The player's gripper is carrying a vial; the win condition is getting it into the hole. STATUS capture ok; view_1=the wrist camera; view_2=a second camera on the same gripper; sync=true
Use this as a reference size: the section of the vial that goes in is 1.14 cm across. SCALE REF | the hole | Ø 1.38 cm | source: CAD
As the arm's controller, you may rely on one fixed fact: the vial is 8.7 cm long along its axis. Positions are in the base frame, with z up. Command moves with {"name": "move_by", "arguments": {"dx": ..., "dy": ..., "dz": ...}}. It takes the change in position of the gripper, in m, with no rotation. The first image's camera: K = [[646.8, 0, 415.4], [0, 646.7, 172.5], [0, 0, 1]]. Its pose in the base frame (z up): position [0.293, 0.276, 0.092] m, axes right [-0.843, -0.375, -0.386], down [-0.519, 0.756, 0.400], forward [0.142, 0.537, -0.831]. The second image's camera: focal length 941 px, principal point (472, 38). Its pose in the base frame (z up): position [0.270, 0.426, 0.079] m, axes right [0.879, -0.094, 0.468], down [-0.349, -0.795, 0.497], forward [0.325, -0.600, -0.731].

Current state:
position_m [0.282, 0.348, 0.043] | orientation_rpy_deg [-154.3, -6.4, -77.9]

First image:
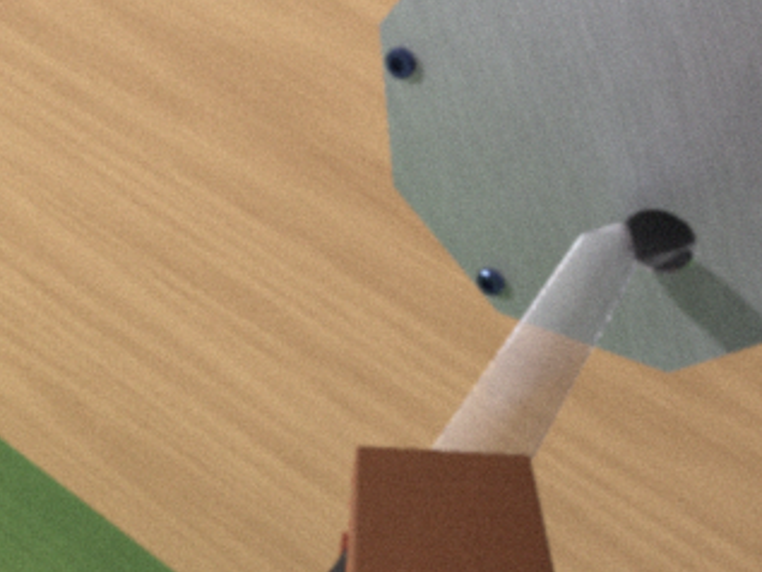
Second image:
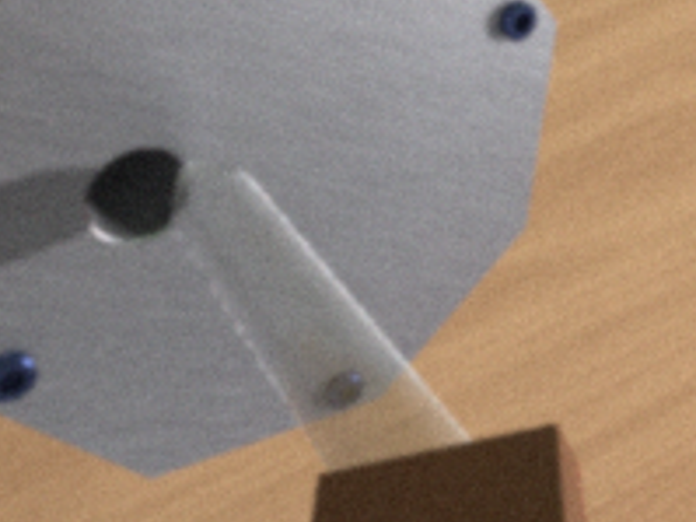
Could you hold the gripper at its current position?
{"name": "move_by", "arguments": {"dx": 0.000, "dy": 0.000, "dz": 0.000}}
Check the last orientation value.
[-154.3, -6.4, -77.9]
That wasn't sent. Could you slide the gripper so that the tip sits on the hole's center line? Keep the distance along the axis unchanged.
{"name": "move_by", "arguments": {"dx": -0.007, "dy": -0.001, "dz": 0.001}}
